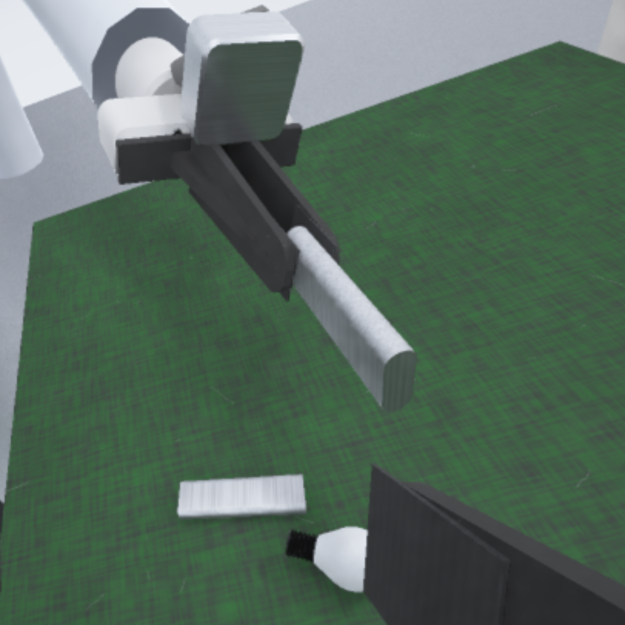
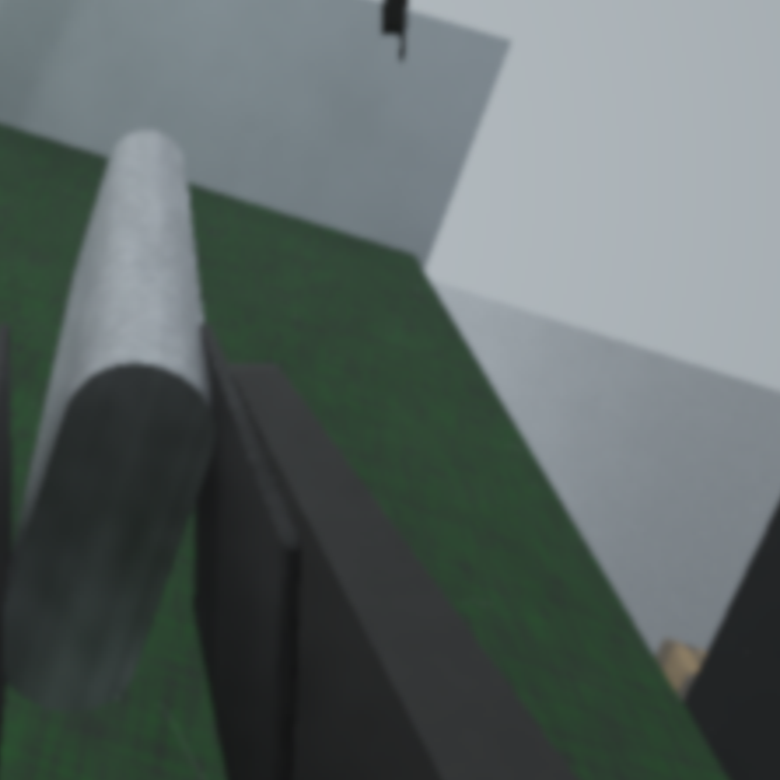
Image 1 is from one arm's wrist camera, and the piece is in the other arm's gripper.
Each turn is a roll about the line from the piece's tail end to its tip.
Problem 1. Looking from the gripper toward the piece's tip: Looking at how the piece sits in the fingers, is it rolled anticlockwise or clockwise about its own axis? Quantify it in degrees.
16° clockwise
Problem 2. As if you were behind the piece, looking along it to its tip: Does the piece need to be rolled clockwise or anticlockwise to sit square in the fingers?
Anticlockwise
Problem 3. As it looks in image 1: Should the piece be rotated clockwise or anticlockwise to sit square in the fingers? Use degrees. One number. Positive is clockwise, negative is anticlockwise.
16
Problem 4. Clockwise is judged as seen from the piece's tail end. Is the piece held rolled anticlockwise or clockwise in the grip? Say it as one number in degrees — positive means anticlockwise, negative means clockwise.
-16
